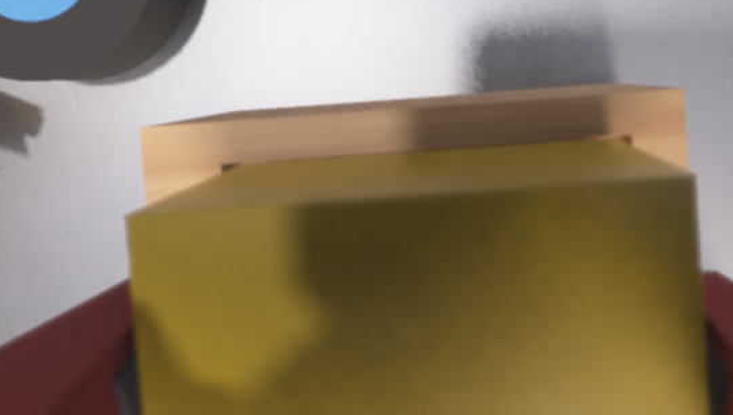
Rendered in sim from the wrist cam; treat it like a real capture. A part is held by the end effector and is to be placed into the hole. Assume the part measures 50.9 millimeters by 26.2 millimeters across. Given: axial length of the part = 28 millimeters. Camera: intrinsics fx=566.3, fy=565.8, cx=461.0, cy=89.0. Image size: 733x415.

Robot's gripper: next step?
Shift the part 0.3 cm away from the camera. Then slide it straight in.
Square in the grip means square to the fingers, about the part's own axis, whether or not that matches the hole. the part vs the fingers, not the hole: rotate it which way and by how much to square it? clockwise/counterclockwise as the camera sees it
clockwise, 4°
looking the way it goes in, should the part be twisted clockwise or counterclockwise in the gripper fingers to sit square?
clockwise
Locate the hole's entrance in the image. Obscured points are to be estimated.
(434, 264)
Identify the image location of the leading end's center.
(435, 244)
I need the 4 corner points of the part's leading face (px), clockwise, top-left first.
(243, 163), (613, 137), (625, 324), (259, 350)
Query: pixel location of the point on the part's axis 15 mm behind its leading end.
(428, 286)
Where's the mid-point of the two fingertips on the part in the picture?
(430, 286)
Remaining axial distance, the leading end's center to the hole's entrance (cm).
0.1 cm
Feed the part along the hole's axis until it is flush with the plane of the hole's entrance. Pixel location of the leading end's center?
(435, 242)
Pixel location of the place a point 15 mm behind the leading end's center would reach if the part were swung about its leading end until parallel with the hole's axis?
(428, 286)
